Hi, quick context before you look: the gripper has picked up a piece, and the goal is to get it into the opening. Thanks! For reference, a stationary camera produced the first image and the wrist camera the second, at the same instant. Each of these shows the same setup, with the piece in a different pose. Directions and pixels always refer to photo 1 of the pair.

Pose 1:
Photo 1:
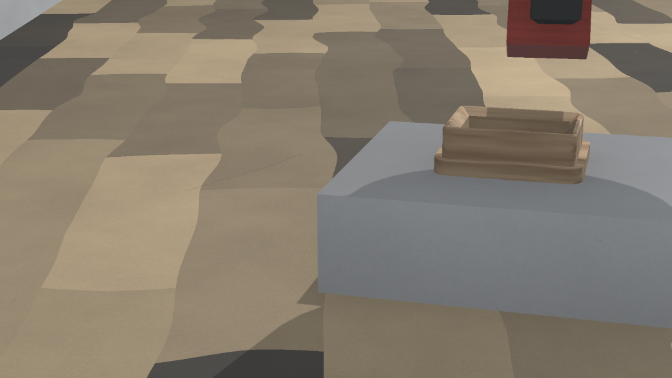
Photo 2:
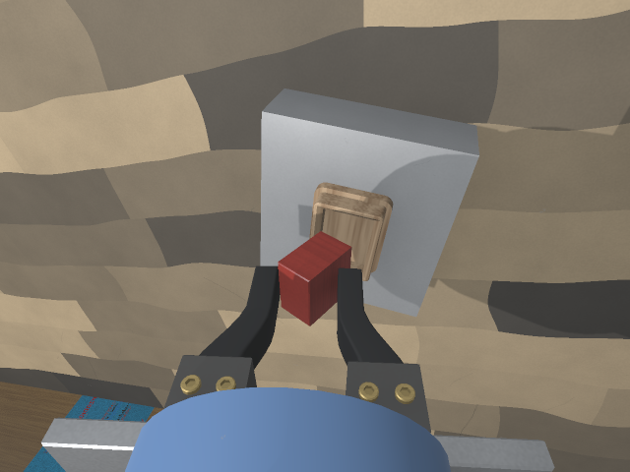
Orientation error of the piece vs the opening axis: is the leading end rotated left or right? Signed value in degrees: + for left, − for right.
0
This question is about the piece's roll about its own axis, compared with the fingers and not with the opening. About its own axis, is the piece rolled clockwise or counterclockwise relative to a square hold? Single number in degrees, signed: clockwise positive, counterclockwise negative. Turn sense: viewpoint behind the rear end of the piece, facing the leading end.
0
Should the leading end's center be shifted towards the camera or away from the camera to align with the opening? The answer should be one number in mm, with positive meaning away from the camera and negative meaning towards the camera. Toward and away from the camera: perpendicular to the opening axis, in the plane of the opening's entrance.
1.1
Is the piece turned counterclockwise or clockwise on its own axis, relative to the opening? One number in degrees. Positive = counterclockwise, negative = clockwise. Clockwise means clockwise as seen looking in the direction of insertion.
6
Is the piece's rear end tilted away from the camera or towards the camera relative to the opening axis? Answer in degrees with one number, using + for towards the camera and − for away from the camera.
-25
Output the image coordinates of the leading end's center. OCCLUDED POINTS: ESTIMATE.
(547, 51)
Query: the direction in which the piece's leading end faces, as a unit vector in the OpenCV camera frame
[-0.07, 0.99, -0.14]
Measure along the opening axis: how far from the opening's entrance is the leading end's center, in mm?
17.6 mm

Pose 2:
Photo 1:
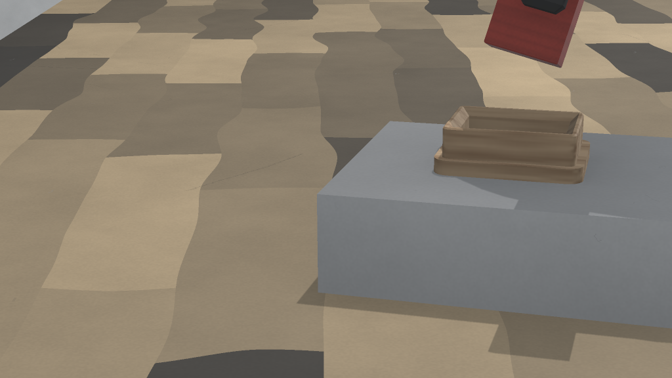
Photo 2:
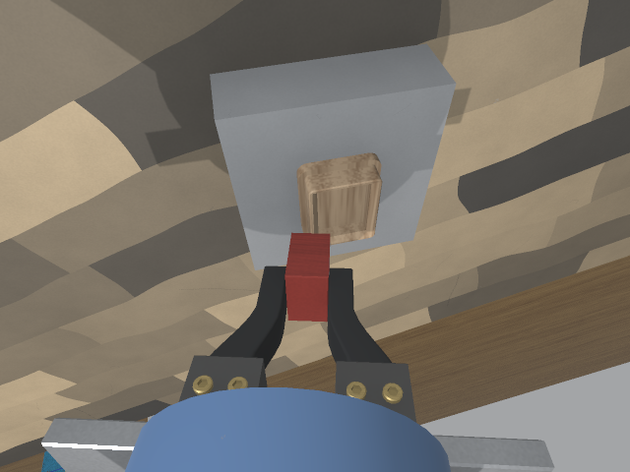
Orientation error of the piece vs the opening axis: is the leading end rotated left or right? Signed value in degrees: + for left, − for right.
16
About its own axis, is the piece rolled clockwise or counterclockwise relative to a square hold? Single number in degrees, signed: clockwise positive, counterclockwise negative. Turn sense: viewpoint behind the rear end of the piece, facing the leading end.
0
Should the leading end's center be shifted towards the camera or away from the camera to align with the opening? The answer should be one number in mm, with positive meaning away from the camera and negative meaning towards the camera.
-15.3
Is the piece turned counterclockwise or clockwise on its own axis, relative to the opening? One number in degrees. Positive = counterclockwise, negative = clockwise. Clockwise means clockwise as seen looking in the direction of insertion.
-2
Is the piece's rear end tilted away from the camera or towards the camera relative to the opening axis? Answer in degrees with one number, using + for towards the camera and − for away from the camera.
-13
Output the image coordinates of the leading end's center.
(522, 55)
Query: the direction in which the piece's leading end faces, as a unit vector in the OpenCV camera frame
[-0.30, 0.95, 0.12]
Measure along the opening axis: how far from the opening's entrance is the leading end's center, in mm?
13.6 mm

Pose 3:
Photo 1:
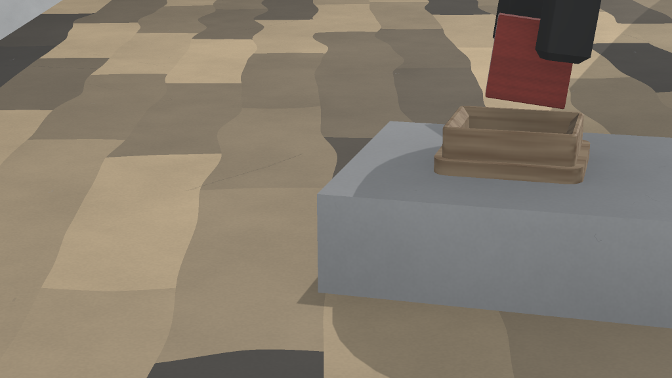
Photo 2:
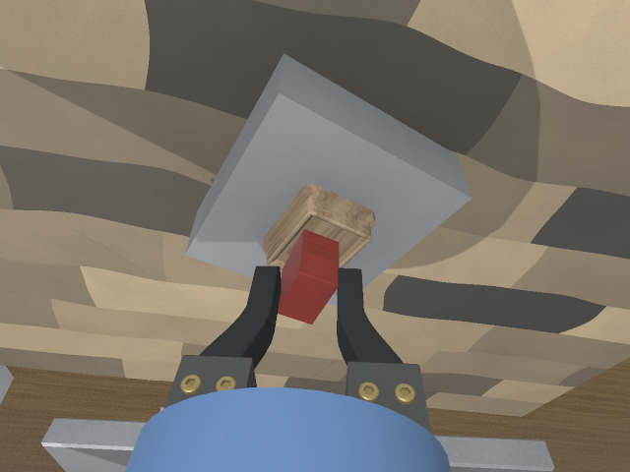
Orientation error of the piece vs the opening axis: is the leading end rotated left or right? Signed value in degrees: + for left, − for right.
7
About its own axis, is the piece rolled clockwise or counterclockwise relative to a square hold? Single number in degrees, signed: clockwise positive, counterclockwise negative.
24
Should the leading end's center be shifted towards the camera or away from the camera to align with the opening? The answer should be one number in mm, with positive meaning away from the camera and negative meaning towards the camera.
-3.8
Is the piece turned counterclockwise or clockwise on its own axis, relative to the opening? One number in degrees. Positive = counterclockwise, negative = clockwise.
8
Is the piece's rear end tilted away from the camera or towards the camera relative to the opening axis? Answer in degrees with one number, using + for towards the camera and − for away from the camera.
-6
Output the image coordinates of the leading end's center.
(523, 100)
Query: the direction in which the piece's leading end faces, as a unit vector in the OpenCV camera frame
[-0.14, 0.97, 0.21]
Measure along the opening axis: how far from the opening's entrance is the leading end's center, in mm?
4.1 mm

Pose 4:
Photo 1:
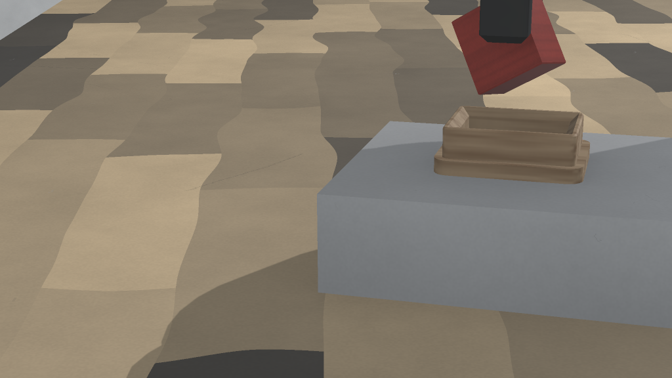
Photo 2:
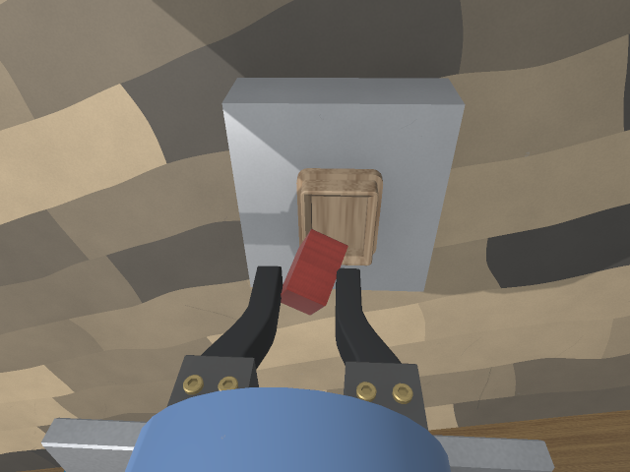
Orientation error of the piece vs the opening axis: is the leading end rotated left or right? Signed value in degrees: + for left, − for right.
-22
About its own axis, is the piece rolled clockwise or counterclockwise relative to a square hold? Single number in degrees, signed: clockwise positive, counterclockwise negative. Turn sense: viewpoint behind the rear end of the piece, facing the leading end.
16
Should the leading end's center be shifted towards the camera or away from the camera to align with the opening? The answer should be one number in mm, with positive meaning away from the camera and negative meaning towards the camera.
-5.3
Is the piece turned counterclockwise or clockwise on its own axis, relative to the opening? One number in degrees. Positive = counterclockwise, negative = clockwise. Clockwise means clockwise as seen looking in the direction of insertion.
-21
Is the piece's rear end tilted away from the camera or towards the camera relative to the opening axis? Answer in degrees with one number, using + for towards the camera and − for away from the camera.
-23
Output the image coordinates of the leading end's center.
(522, 79)
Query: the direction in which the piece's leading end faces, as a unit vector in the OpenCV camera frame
[0.32, 0.93, -0.15]
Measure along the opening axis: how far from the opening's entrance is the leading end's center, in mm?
9.3 mm

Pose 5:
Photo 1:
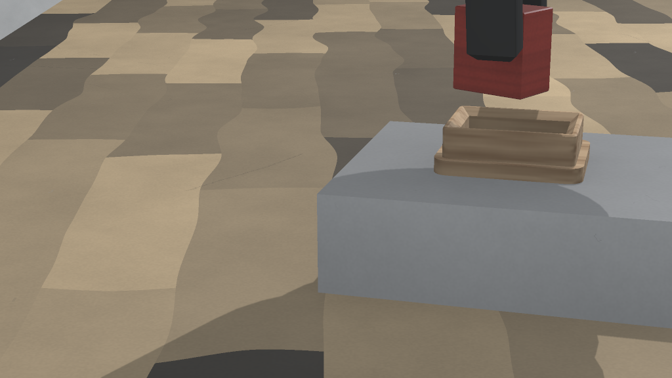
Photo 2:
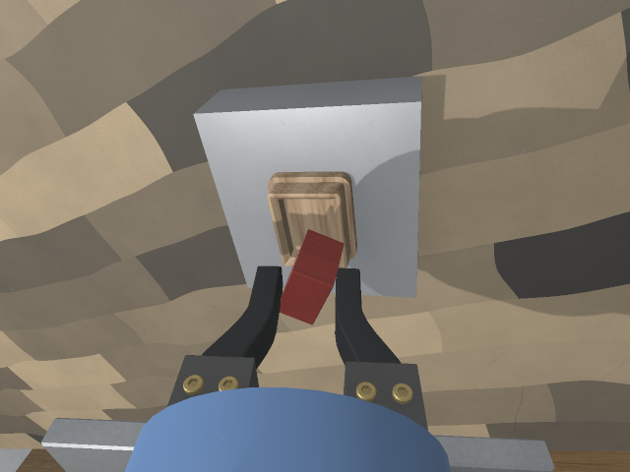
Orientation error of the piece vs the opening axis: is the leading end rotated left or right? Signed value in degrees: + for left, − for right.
0
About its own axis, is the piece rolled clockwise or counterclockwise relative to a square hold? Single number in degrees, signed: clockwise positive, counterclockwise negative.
19
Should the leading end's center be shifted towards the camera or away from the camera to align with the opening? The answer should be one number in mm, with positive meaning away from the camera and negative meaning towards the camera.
3.9
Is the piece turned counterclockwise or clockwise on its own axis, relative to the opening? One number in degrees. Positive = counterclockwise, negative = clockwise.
-26
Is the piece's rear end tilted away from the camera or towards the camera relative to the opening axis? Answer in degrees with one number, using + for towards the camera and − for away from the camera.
0
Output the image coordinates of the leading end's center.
(500, 90)
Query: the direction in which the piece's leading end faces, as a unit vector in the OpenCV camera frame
[0.01, 0.96, 0.29]
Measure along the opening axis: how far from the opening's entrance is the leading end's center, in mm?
8.3 mm

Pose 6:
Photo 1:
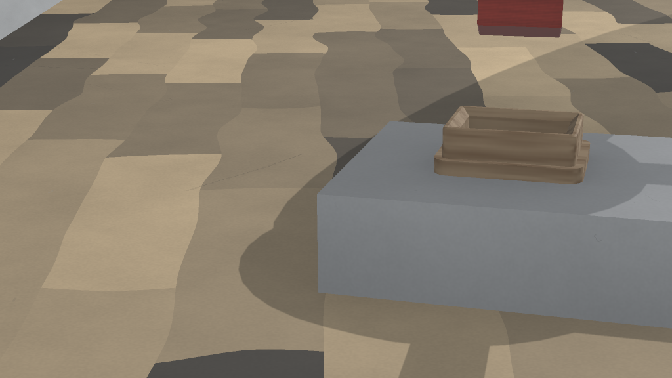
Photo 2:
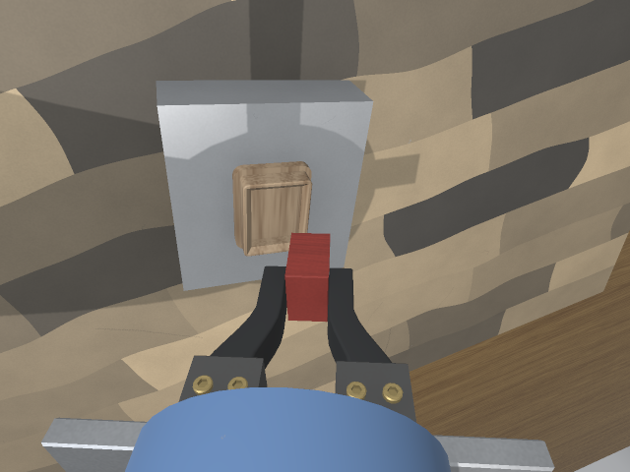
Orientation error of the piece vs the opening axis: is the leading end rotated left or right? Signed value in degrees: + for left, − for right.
1
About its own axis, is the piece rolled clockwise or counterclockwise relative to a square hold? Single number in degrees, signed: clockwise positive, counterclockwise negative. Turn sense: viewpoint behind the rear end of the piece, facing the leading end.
0
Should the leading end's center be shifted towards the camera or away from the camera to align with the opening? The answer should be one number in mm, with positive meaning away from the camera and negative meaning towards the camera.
6.4
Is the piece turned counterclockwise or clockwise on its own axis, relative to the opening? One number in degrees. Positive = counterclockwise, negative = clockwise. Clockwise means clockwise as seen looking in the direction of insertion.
6
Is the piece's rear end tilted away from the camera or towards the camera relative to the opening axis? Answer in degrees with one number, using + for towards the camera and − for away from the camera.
-20
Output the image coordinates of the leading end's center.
(519, 31)
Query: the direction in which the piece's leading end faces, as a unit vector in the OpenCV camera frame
[-0.06, 1.00, -0.05]
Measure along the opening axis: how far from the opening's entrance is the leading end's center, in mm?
23.3 mm
